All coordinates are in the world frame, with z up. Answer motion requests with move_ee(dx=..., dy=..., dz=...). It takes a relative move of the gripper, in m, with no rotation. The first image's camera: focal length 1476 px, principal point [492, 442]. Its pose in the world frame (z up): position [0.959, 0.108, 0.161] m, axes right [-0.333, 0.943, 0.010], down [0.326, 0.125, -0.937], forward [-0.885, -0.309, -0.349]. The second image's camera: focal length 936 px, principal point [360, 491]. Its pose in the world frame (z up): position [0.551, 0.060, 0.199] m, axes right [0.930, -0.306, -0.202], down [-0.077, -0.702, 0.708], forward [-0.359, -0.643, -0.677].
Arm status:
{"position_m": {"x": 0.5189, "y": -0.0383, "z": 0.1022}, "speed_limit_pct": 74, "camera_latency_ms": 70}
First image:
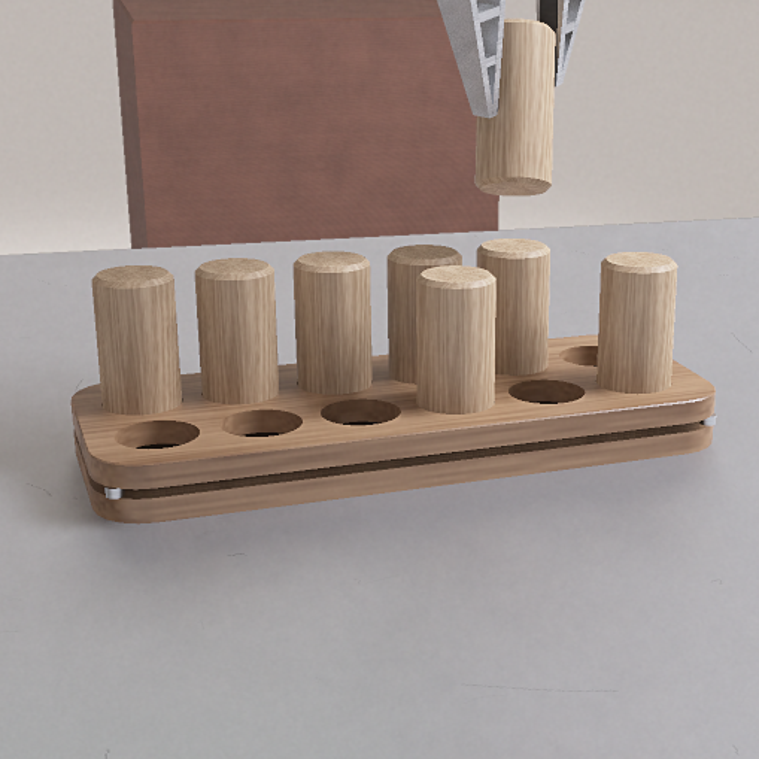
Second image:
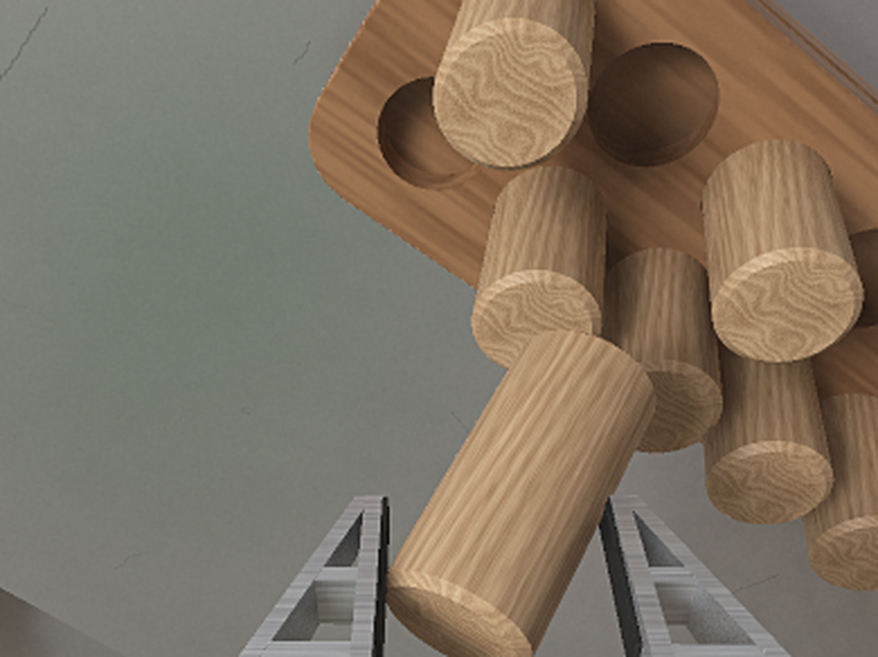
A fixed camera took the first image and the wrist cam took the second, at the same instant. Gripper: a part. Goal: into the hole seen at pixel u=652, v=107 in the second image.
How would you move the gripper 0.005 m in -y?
move_ee(dx=0.0000, dy=-0.0050, dz=0.0000)
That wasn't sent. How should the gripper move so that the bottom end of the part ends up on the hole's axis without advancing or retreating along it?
move_ee(dx=0.0121, dy=0.0159, dz=0.0000)
